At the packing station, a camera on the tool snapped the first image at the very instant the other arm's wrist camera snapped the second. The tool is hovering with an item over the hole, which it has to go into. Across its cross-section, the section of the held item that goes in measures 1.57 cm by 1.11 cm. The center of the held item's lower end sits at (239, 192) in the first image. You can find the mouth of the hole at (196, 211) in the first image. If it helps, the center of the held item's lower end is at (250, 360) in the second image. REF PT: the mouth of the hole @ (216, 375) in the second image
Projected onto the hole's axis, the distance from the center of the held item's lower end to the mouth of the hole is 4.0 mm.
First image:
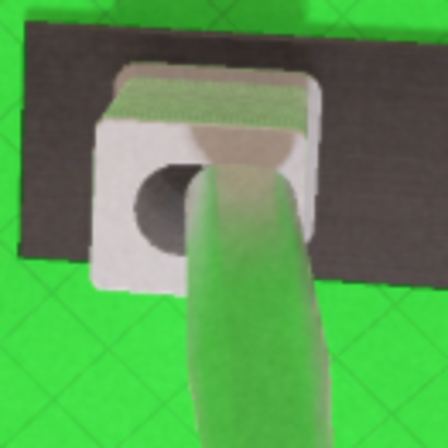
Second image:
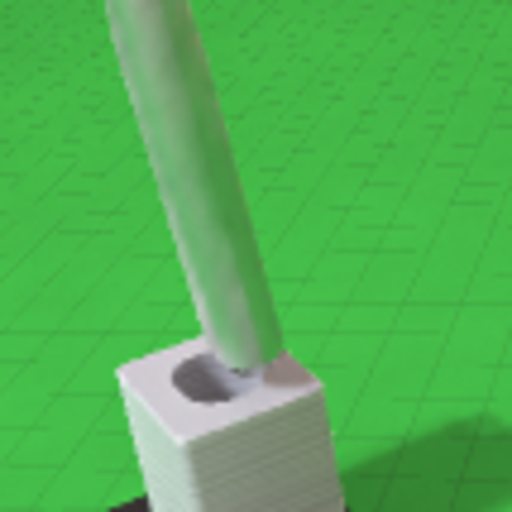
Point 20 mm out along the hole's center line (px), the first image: (184, 248)
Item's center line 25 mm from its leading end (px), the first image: (247, 259)
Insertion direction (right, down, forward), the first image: [0.13, -0.19, 0.97]
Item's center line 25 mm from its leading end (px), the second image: (214, 235)
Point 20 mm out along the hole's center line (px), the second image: (193, 270)
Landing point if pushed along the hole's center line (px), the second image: (255, 381)
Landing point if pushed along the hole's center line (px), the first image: (241, 185)
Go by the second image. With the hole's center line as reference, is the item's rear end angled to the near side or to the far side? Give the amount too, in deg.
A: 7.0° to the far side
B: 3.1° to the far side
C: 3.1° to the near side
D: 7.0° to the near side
D
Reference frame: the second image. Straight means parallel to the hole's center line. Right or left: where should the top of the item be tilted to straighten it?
right
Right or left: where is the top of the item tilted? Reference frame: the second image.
left
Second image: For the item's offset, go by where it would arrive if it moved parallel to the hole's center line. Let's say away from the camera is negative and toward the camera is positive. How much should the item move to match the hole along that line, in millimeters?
-4.7 mm
